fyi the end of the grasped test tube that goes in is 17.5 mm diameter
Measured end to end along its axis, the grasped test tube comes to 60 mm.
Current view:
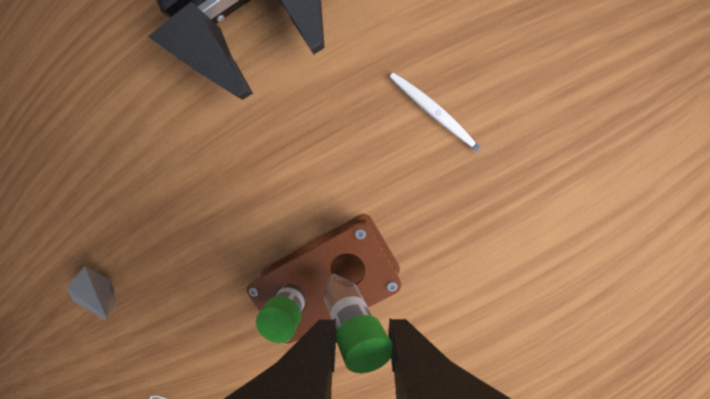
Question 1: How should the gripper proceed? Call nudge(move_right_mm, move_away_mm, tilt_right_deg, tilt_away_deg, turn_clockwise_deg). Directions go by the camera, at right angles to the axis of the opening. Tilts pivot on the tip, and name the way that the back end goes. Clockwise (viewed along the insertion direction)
nudge(6.0, -2.4, -25, -6, 0)
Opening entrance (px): (347, 270)
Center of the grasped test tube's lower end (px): (333, 277)
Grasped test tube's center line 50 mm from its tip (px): (362, 340)
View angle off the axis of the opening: 21°
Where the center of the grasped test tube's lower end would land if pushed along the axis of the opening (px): (336, 270)
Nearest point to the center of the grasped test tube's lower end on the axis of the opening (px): (345, 277)
